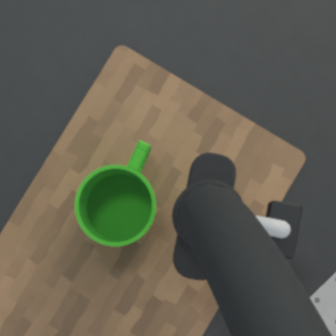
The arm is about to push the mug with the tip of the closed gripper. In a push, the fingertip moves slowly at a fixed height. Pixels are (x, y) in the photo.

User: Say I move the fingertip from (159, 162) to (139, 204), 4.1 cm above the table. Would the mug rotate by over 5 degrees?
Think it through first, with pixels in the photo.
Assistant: In the photo, it goes mostly down.
The center of mass is at (120, 200).
The push's line passes right of the center of mass.
Pushing down, right of the center of mass, turns it clockwise.
Answer: Yes
